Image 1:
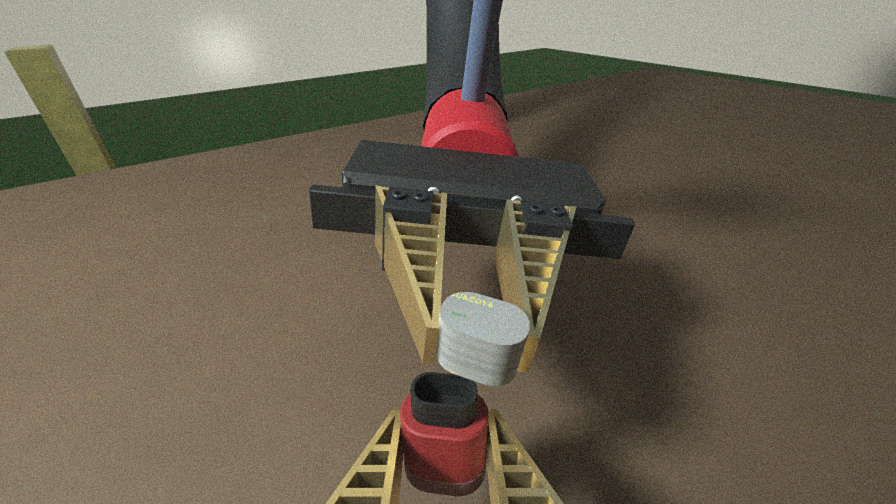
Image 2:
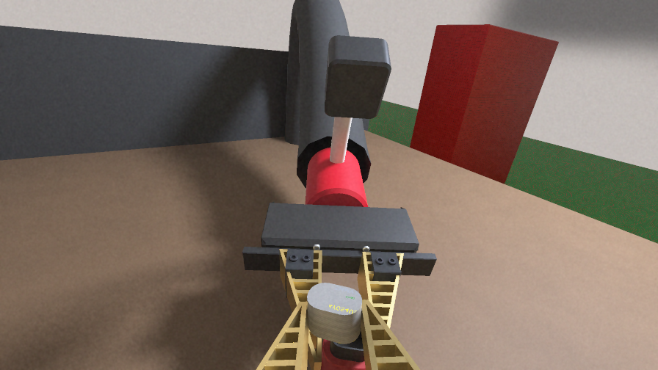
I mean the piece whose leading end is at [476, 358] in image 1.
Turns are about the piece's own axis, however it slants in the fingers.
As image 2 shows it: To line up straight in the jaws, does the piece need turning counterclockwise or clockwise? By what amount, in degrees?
Counterclockwise, 19 deg

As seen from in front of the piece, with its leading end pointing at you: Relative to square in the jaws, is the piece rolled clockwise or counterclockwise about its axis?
Counterclockwise
